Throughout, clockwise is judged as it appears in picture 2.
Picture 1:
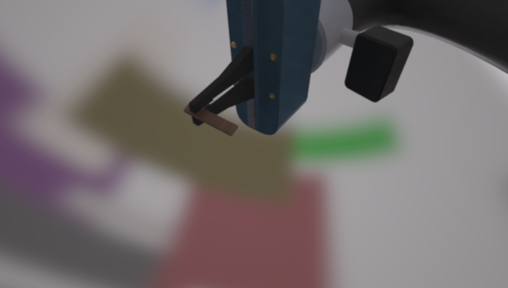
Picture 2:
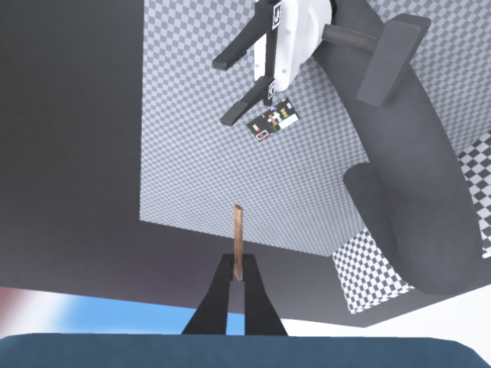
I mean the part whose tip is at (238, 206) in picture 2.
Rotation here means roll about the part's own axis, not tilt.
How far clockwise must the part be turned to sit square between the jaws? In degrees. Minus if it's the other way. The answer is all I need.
+20
